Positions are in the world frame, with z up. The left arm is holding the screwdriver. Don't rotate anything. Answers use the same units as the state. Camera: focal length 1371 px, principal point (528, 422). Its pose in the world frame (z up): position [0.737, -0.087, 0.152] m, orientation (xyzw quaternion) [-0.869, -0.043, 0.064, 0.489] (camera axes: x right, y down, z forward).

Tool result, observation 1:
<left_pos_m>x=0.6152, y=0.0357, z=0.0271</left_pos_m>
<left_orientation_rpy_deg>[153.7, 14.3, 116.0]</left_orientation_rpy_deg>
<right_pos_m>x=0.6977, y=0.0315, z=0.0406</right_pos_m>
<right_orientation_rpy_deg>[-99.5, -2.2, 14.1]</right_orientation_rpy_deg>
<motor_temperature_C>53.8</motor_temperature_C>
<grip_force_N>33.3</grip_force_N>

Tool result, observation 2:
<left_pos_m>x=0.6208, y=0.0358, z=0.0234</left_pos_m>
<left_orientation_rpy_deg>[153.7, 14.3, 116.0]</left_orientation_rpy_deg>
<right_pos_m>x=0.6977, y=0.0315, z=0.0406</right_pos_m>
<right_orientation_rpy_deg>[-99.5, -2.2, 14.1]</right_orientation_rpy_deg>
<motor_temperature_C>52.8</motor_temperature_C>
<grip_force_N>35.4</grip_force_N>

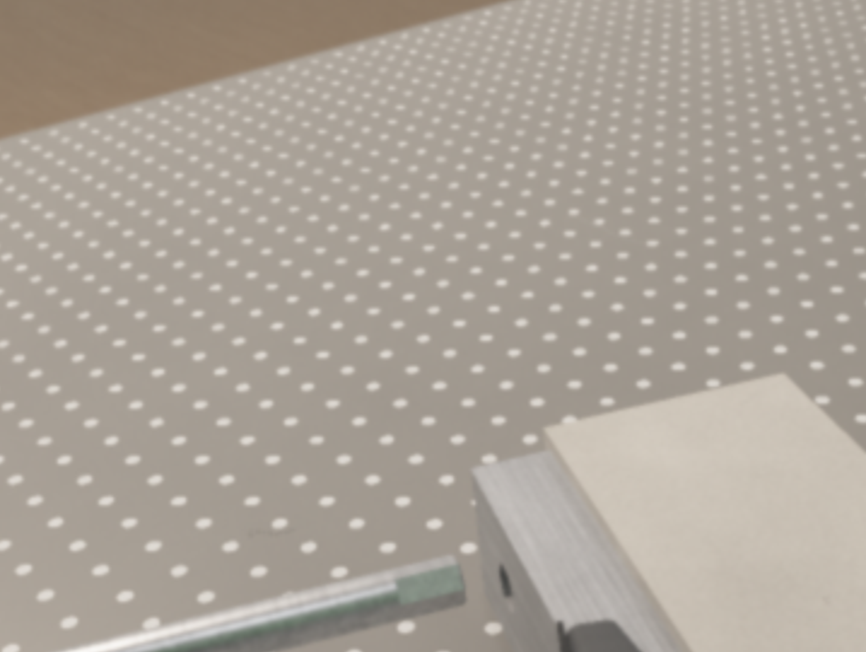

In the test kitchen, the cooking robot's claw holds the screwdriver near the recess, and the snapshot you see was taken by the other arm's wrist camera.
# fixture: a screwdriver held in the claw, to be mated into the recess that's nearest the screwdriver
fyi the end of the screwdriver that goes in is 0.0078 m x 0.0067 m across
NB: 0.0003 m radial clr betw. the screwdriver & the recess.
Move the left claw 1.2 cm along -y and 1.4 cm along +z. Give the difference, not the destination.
x=0.0000, y=-0.0120, z=0.0140
